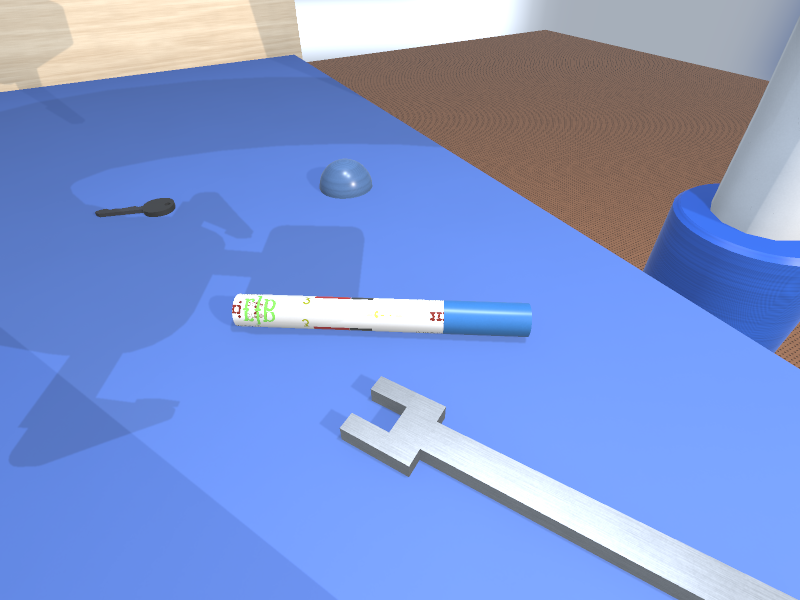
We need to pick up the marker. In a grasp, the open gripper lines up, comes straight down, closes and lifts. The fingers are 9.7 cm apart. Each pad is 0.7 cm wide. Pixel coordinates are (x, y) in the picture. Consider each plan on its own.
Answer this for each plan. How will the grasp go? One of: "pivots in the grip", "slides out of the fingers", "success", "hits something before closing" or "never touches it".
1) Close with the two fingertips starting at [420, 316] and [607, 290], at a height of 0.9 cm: hits something before closing
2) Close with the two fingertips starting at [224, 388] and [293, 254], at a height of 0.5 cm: success
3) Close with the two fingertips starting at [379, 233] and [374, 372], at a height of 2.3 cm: never touches it
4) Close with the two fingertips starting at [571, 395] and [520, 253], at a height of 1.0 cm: never touches it
